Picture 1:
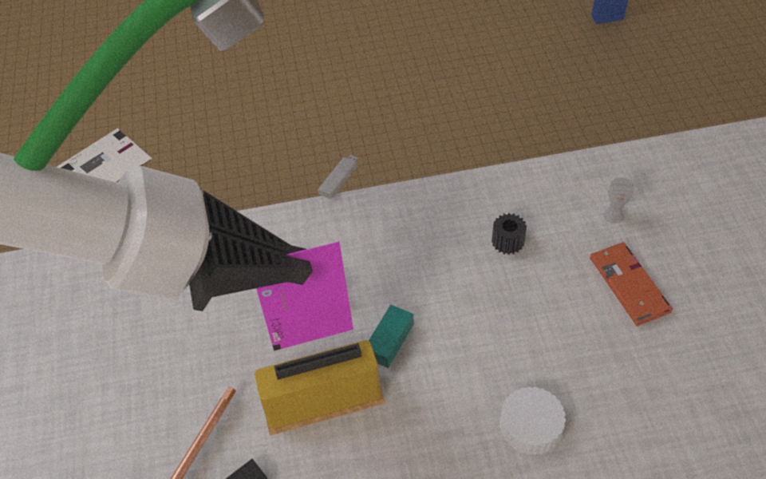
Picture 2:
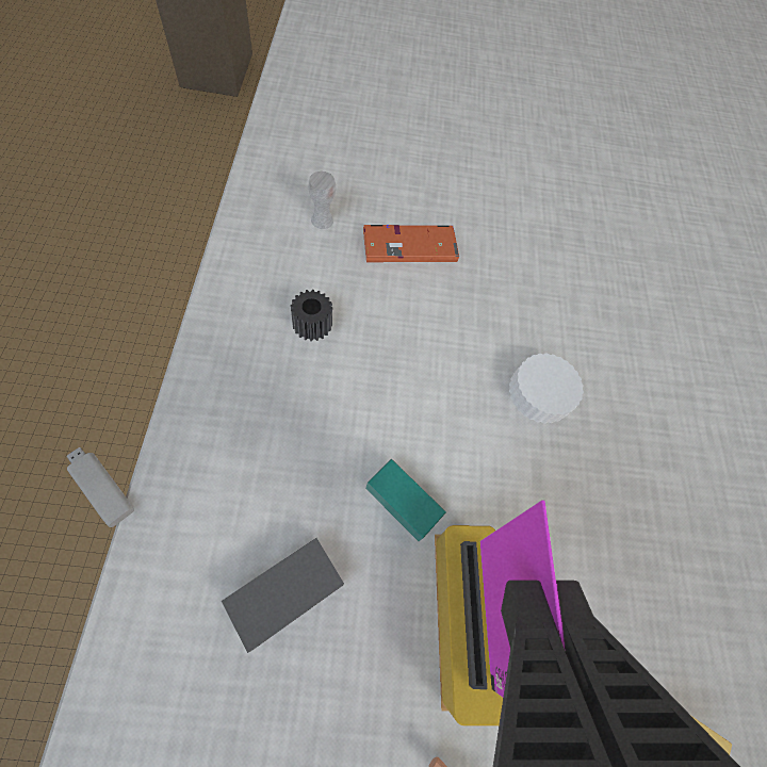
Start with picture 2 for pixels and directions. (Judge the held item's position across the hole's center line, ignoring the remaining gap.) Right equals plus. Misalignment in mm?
0.8 mm
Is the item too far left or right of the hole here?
right
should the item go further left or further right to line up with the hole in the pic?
further left
